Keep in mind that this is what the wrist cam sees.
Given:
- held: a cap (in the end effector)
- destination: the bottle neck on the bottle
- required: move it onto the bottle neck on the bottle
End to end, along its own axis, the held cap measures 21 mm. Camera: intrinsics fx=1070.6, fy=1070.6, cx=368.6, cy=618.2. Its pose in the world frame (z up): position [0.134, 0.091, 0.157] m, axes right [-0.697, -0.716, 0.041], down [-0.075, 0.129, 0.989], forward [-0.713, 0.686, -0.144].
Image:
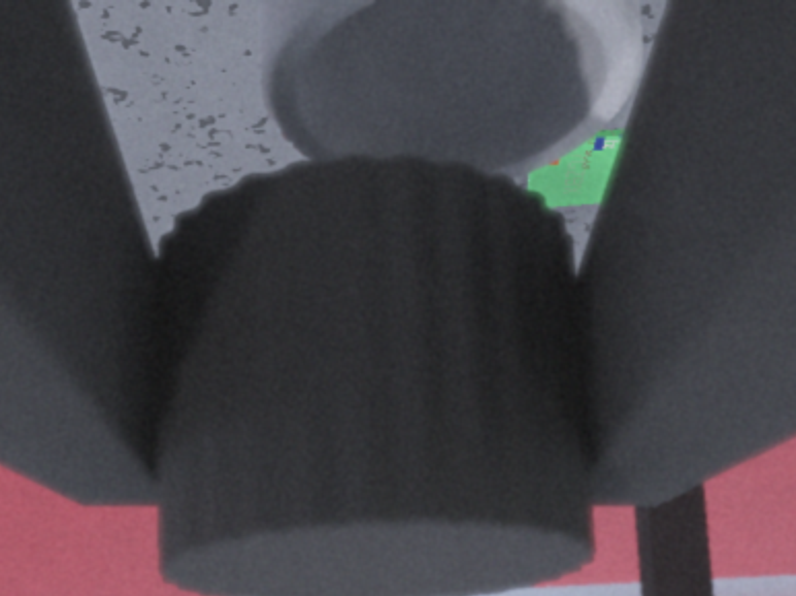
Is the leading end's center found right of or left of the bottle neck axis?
Left
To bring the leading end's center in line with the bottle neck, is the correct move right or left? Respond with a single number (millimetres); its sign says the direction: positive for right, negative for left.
6
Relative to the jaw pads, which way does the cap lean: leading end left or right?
Left
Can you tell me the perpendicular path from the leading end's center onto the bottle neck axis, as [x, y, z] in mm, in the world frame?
[1.4, -9.4, 0.0]
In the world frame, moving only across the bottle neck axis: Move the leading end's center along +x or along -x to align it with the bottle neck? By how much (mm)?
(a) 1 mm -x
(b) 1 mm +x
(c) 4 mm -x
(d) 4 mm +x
b
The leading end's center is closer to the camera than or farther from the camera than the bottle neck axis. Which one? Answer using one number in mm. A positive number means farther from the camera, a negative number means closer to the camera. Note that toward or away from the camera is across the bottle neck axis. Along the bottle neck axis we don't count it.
7
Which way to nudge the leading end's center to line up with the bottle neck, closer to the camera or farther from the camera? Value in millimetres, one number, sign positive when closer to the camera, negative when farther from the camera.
7
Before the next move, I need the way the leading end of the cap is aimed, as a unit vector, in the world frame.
[0.00, 0.00, -1.00]
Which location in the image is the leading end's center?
(364, 272)
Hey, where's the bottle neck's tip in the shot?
(450, 93)
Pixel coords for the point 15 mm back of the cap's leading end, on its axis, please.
(373, 484)
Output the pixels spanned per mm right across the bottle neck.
16.0
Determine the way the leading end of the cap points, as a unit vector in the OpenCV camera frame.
[-0.04, -0.99, 0.14]
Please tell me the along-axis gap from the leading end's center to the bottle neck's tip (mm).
8
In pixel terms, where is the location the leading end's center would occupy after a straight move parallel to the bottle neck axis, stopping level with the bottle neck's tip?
(359, 164)
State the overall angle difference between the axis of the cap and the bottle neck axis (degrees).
0
